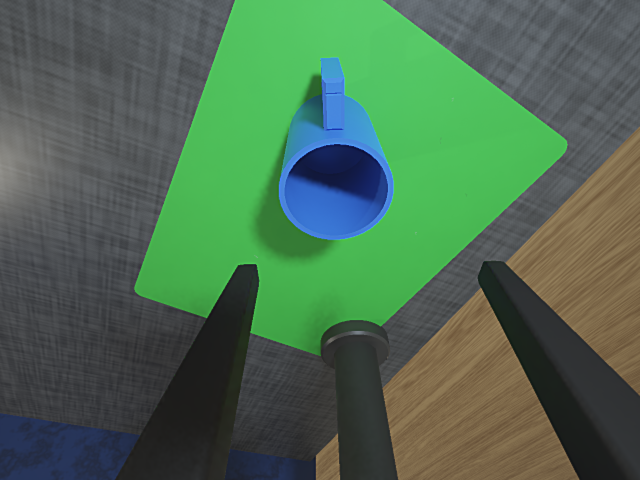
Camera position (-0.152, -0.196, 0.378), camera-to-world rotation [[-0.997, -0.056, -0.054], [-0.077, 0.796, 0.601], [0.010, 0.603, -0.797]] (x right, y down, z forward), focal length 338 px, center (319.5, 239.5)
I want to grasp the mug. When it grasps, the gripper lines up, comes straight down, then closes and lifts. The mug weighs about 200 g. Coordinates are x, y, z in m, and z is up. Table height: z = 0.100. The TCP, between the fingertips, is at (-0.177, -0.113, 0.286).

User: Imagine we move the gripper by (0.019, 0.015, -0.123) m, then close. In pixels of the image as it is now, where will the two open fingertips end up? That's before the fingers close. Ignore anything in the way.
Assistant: (254, 164) and (375, 163)

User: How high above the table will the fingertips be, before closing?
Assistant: 0.063 m

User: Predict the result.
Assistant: A finger hits the mug on the way in.
